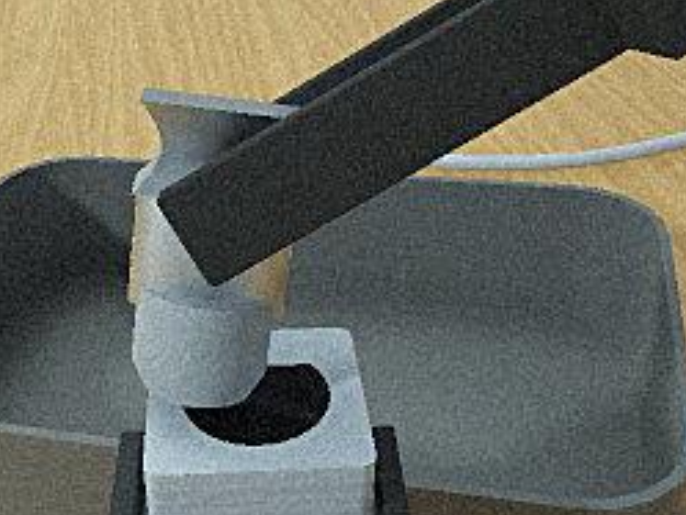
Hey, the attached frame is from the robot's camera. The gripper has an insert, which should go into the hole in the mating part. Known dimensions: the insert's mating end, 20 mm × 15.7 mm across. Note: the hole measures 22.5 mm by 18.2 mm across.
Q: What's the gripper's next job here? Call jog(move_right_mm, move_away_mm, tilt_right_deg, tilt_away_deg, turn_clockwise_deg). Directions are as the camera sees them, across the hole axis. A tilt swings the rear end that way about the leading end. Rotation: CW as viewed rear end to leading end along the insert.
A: jog(8.9, -0.5, -9, -15, 0)
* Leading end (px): (196, 383)
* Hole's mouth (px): (256, 394)
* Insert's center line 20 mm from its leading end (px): (211, 257)
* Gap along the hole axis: 2 mm
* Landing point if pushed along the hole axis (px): (197, 395)
